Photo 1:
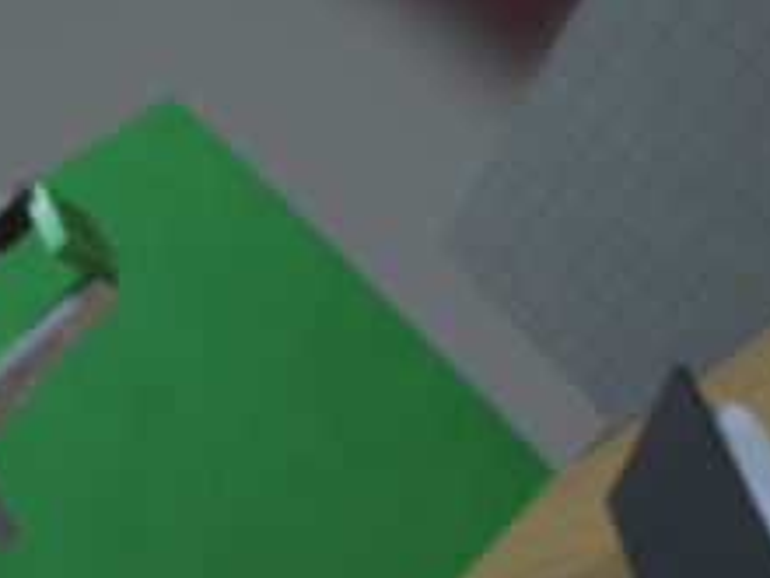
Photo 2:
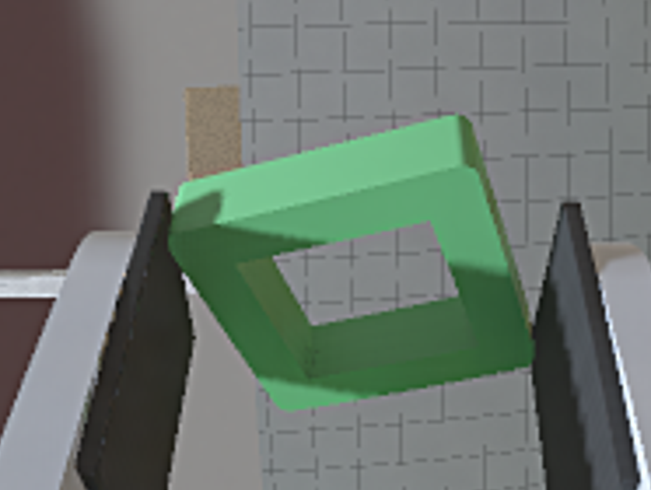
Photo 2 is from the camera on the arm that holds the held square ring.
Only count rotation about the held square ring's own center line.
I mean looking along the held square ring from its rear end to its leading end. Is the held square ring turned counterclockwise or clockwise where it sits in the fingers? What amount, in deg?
19.6 degrees counterclockwise
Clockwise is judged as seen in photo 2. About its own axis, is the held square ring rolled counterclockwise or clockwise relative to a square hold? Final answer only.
Counterclockwise
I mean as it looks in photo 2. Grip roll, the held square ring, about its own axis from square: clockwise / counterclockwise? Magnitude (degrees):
19.6 degrees counterclockwise
